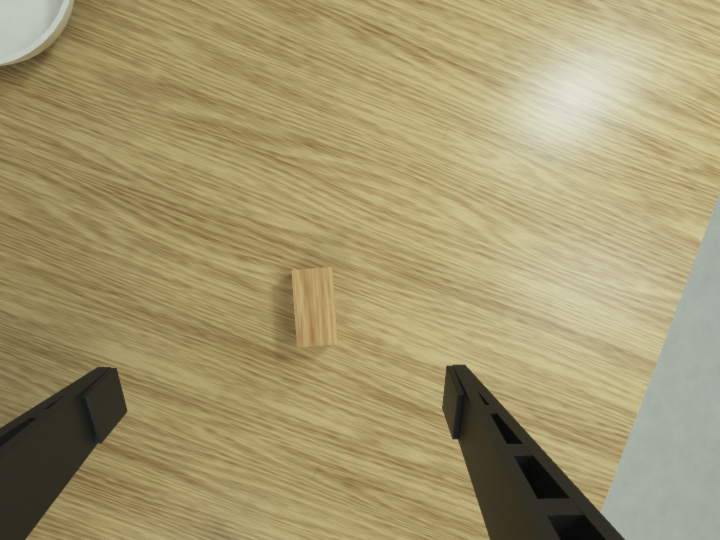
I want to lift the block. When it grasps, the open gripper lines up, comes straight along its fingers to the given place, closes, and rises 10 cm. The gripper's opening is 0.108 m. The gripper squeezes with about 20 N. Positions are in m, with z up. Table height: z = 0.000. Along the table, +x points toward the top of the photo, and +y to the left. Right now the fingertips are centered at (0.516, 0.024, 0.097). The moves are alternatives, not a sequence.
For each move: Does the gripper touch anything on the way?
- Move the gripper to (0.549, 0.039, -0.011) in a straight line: Yes
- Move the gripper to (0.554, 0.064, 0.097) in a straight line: No
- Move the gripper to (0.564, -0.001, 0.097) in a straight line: No
